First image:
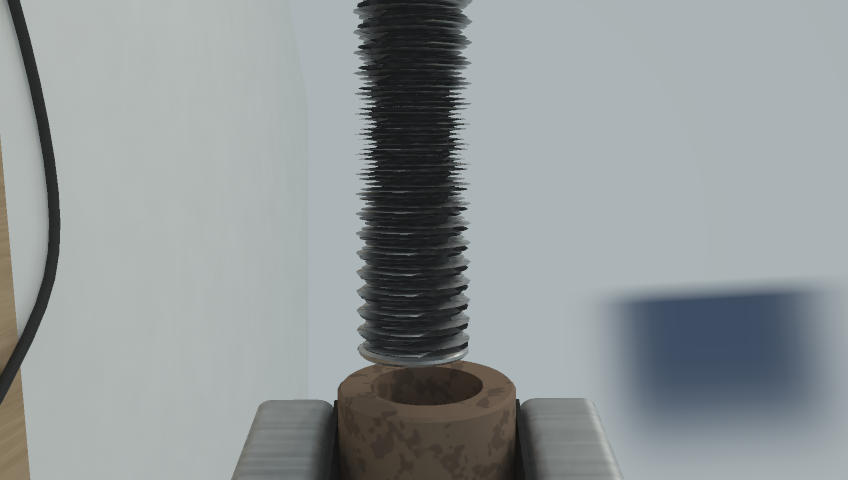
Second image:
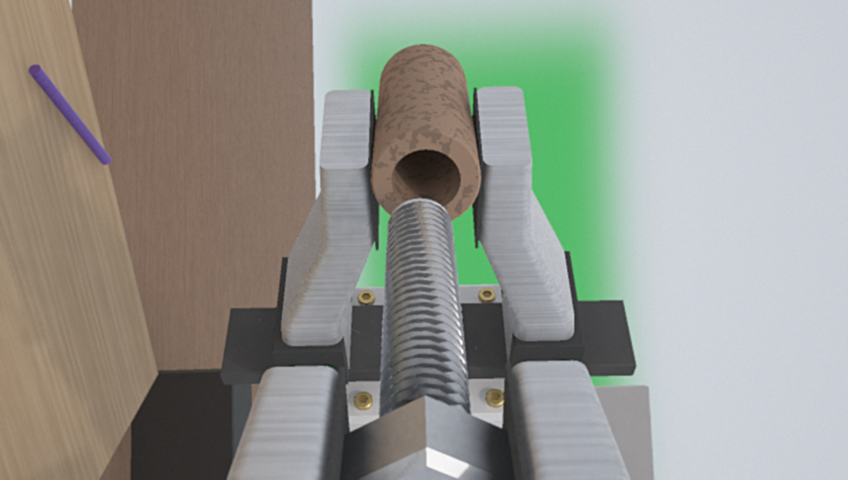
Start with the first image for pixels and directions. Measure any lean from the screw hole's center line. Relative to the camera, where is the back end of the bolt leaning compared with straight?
Away from the camera
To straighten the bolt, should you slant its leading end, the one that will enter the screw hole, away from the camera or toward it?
away
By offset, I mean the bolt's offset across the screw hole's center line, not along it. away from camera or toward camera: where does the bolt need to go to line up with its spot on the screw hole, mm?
away from camera, 6.1 mm
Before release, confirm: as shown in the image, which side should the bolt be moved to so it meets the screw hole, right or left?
Right
